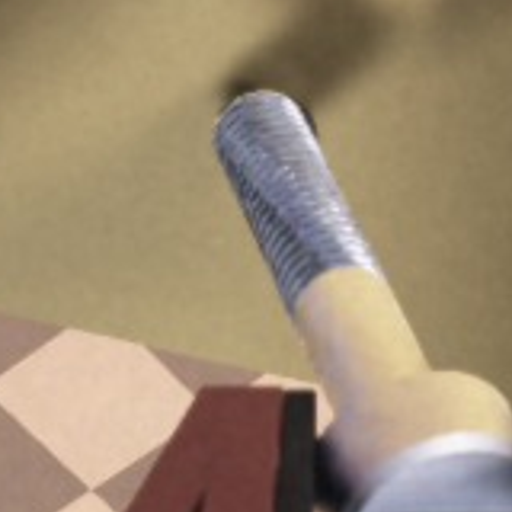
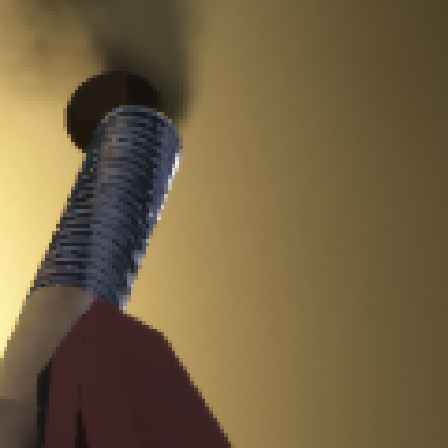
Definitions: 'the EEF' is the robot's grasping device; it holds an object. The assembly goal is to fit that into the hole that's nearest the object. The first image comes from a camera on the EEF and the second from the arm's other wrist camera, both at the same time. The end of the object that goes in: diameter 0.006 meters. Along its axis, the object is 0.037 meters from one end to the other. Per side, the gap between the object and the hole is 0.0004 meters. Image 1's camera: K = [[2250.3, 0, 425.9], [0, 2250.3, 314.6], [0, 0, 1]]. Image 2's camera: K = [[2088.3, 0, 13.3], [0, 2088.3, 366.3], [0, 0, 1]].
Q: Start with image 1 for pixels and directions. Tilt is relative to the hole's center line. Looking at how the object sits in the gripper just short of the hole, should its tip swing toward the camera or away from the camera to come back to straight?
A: Its tip should swing 4.5° away from the camera.
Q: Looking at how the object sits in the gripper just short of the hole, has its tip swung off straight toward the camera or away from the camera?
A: Its tip has swung 4.5° toward the camera.
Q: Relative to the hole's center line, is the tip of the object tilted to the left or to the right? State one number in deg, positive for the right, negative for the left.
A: -19.3
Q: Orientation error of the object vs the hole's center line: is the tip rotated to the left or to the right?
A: left
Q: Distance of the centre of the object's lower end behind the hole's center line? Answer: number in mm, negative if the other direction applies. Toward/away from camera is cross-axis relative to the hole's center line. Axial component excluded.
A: -2
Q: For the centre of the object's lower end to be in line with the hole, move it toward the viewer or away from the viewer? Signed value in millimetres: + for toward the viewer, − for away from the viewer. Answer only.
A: -2
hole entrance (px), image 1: x=265, y=137
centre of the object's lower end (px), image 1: x=256, y=128
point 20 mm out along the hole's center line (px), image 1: x=243, y=301
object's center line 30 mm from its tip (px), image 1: x=403, y=436
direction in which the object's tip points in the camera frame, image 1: [-0.31, -0.60, 0.73]
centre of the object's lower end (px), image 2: x=140, y=139
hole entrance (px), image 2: x=115, y=117
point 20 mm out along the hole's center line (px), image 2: x=129, y=262
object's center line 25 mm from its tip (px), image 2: x=40, y=392
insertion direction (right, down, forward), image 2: [0.00, -0.53, 0.85]
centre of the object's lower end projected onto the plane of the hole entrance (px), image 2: x=138, y=126
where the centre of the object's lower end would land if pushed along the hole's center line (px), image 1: x=258, y=114
